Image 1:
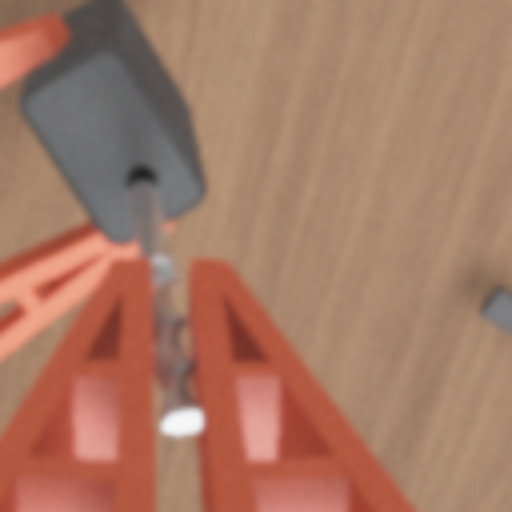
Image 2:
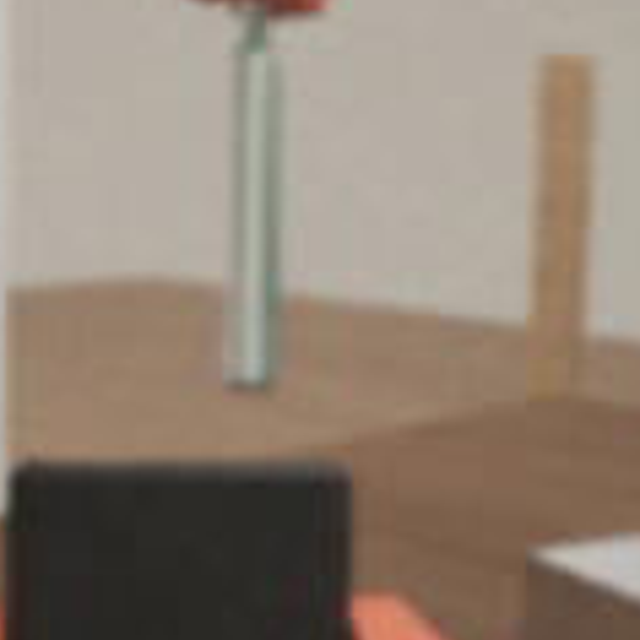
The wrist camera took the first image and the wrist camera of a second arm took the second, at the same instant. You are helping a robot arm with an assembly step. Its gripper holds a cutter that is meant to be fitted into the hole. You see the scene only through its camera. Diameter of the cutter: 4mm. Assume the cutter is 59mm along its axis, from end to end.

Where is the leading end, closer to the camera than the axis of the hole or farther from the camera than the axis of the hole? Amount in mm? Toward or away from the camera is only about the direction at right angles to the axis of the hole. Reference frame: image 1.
0.0 mm
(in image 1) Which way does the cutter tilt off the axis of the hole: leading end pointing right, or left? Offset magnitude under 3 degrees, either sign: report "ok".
ok
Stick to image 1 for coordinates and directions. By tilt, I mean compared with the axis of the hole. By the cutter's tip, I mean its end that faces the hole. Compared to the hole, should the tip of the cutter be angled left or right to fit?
Right.
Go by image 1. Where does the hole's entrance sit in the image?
[142, 181]
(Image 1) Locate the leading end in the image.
[143, 195]
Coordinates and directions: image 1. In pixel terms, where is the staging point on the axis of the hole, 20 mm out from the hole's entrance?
[145, 234]
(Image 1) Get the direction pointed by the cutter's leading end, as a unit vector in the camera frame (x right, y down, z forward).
[-0.11, -0.26, 0.96]
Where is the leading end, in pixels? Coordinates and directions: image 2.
[251, 389]
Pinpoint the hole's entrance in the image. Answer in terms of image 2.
[250, 462]
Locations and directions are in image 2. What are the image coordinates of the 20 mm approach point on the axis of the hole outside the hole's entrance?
[250, 209]
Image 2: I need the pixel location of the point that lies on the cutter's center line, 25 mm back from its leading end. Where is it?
[255, 80]
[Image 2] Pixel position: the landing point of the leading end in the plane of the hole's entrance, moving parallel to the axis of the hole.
[250, 462]
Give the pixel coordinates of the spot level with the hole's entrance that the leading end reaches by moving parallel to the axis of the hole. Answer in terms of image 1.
[142, 181]
